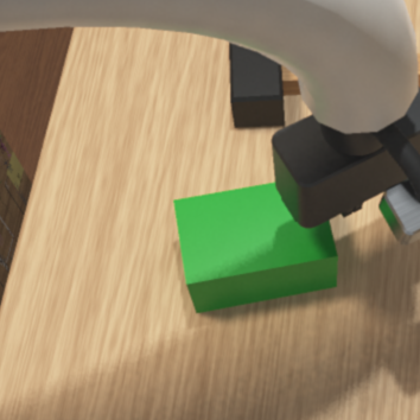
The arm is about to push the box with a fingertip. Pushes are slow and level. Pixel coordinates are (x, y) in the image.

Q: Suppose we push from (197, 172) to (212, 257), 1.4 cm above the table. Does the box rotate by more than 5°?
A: Yes

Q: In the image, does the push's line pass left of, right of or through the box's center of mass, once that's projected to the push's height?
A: Left of it

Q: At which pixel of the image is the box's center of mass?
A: (256, 244)

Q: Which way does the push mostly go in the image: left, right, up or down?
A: down
